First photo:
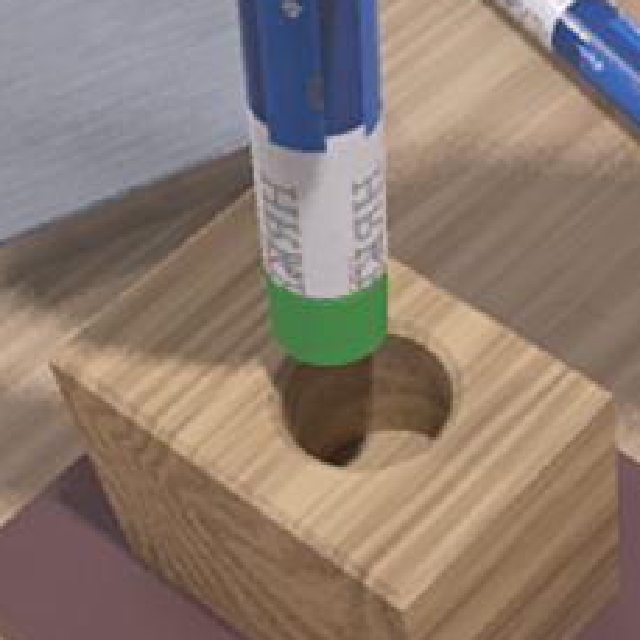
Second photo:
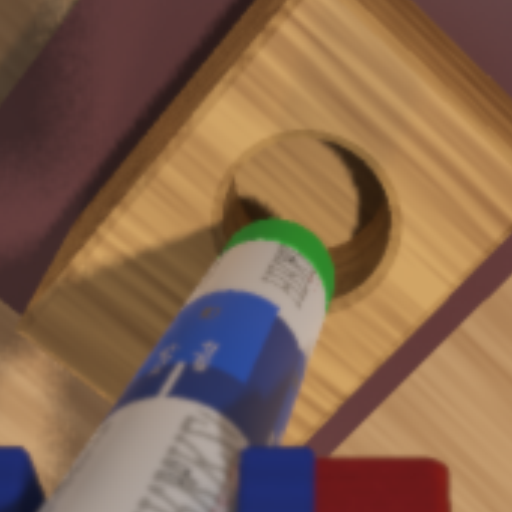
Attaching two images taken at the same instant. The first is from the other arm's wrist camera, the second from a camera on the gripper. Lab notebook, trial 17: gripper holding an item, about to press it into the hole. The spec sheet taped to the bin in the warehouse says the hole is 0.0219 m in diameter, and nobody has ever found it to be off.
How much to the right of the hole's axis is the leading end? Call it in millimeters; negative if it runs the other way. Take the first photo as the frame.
-2.5
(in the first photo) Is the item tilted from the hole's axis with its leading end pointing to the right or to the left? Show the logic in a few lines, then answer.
Leading end at (330, 327)
30 mm back along its center line: (317, 138)
If it were straight, that would be at (290, 153)
The difference has a component of 29.8 px to the right
At about 9.21 px/mm, that's 29.8 / 9.21 = 3.2 mm
Its tail end leans asin(3.2 / 30) = 6° that way, so its leading end points to the left
Answer: Left
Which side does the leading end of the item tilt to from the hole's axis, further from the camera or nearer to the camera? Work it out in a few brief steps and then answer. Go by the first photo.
If it were straight, the item would be seen about 40° from end-on
It's seen about 44° from end-on
Its tail end leans 44 - 40 = 4° further from the camera, so its leading end points nearer to the camera
Answer: Nearer
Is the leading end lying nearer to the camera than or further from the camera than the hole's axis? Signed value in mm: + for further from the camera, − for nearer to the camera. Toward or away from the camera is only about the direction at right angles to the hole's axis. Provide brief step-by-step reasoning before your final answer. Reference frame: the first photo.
The first photo: leading end at (330, 327), hole at (366, 392)
The second photo: leading end at (277, 275), hole at (306, 226)
Let g be the gap along the axis, d the offset away from the first photo's camera, and s the offset to the right in the first photo
s ≈ -2.5 mm
In the first photo it looks 8.7 mm out along the axis: 0.62 g + 0.79 d + 0.01 s = 8.7
In the second photo it looks -3.0 mm across the axis (right is positive): -0.96 d - 0.29 s = -3.0
Solving: g = 9.1 mm, d = 3.9 mm
Answer: +3.9
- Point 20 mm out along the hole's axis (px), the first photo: (343, 290)
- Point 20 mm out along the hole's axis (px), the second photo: (301, 280)
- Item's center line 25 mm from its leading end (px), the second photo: (247, 333)
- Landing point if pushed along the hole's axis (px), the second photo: (281, 250)
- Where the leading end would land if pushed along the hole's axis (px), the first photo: (341, 373)
